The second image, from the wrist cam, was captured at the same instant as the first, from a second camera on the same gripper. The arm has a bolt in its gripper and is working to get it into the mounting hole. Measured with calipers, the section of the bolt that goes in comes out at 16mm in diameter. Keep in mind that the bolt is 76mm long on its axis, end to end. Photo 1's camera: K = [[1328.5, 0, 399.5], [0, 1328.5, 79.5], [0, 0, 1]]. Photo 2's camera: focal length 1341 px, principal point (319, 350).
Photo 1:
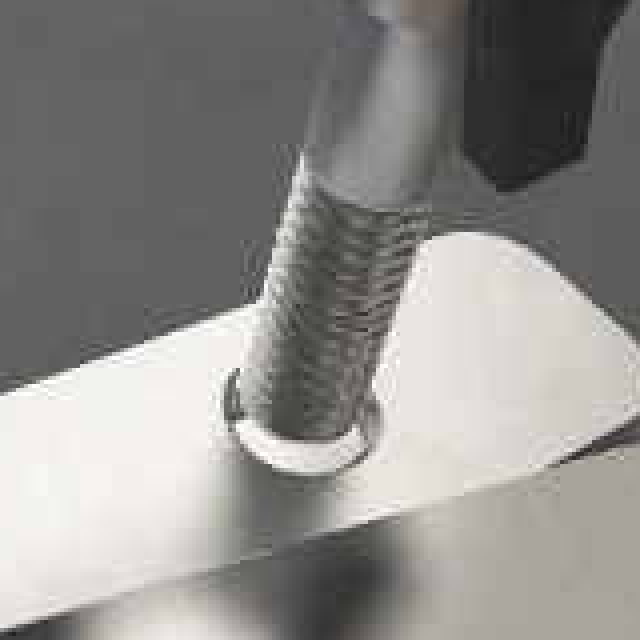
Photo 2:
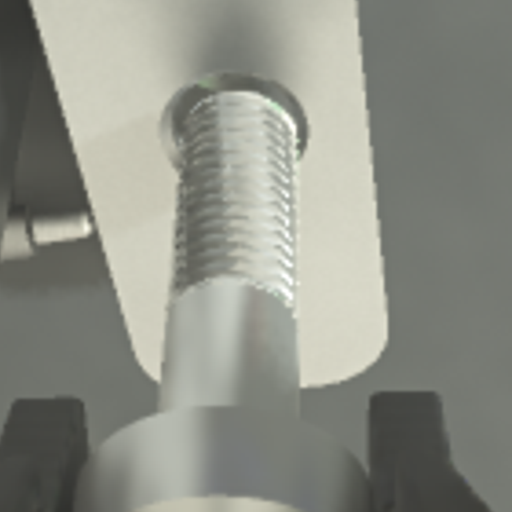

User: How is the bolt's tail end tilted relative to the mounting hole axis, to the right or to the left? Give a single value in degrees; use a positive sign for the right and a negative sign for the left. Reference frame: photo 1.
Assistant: 1

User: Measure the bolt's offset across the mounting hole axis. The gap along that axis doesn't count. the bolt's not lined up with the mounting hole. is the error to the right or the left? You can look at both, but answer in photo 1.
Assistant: to the left

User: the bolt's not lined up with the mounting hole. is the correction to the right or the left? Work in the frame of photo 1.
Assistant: to the right

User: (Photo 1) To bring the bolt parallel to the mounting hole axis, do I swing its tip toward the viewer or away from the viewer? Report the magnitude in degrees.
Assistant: Toward, 1°

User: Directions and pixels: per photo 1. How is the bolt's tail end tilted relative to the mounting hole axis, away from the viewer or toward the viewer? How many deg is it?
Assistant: Toward, 1°
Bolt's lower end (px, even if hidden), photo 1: (298, 398)
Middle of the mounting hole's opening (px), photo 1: (303, 409)
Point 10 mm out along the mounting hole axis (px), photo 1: (320, 351)
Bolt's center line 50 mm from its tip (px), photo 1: (402, 68)
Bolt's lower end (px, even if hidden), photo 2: (239, 136)
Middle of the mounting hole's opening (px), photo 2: (234, 133)
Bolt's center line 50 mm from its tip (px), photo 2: (229, 409)
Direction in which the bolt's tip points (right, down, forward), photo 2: [-0.02, -0.71, 0.70]
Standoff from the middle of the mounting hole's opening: 1 mm
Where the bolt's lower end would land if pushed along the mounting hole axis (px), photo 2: (239, 130)
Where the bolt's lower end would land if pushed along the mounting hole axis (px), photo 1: (296, 406)
